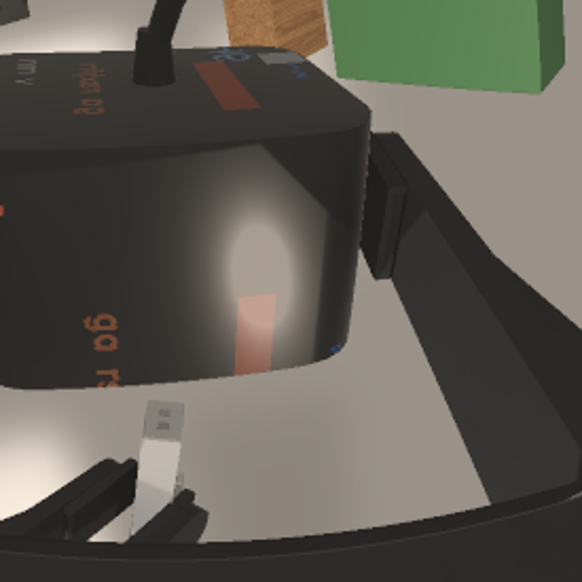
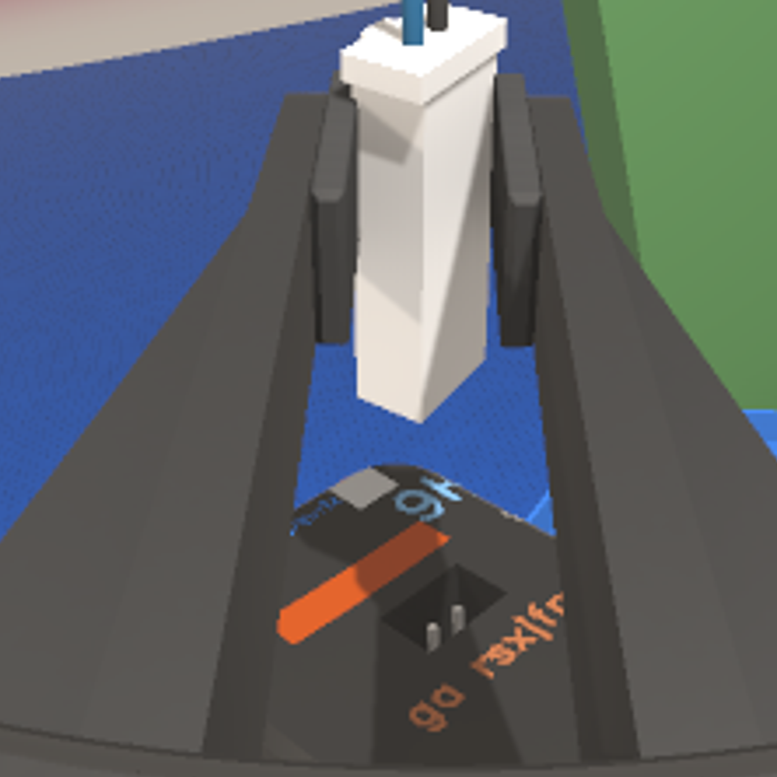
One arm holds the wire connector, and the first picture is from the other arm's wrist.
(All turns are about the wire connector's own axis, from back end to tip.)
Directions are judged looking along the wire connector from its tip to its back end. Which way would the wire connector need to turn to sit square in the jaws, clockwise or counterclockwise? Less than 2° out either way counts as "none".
Clockwise
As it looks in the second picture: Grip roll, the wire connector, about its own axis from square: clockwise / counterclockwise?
Clockwise
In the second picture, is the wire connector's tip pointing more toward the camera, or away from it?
Away
